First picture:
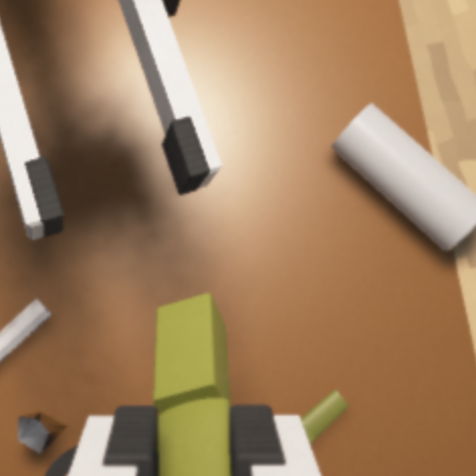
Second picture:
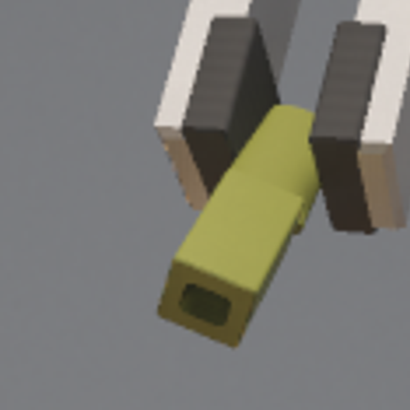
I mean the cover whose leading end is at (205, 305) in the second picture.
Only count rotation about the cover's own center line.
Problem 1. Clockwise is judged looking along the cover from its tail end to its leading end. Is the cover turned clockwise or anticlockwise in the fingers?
anticlockwise

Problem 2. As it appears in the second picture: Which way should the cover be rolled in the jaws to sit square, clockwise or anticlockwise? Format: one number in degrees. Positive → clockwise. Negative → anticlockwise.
-20

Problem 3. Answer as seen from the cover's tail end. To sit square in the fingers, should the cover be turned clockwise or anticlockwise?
clockwise
